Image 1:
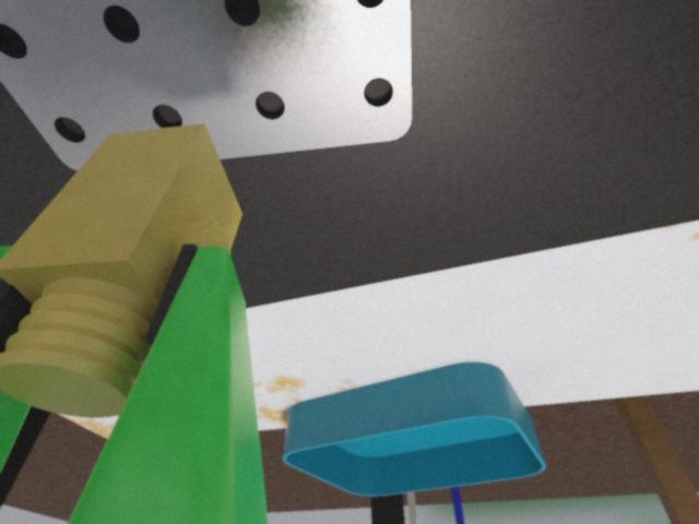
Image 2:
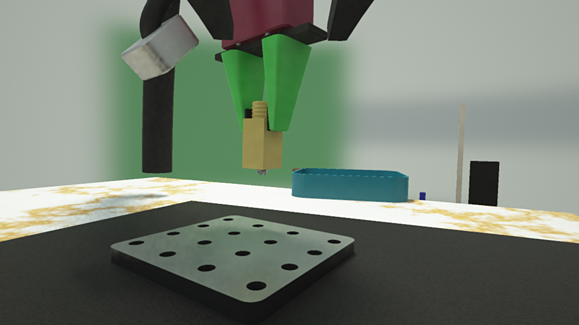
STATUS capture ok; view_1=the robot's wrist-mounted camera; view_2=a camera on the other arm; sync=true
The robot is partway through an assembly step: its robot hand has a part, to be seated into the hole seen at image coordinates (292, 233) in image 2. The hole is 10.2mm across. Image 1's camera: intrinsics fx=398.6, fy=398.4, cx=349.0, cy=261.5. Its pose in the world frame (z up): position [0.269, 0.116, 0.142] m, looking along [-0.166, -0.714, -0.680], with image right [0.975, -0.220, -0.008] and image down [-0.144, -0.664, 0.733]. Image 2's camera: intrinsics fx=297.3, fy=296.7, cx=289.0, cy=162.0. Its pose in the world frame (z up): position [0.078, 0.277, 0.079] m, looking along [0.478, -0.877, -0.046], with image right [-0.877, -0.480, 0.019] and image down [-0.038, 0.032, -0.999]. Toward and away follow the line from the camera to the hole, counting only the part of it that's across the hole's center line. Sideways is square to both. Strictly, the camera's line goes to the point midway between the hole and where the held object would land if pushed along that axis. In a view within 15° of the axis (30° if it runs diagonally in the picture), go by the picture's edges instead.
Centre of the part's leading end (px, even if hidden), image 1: [188, 163]
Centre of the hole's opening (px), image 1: [167, 118]
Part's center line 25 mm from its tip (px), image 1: [151, 231]
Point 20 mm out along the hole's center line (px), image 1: [147, 149]
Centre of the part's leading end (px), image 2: [262, 174]
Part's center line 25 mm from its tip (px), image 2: [262, 144]
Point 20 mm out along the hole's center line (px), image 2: [293, 208]
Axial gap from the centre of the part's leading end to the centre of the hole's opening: 47 mm
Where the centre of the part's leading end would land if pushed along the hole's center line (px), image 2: [261, 230]
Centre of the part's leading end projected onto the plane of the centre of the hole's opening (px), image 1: [229, 83]
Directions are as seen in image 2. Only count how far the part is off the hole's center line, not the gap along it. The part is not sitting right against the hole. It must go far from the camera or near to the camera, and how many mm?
Near to the camera, by 8 mm.
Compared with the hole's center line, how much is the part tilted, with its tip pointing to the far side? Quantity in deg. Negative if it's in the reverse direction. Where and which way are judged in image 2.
1
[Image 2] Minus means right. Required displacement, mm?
-26 mm
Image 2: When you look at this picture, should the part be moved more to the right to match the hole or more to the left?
right
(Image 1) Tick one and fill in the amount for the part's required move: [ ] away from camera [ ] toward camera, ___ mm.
Away from camera, 25 mm
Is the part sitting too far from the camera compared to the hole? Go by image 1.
No
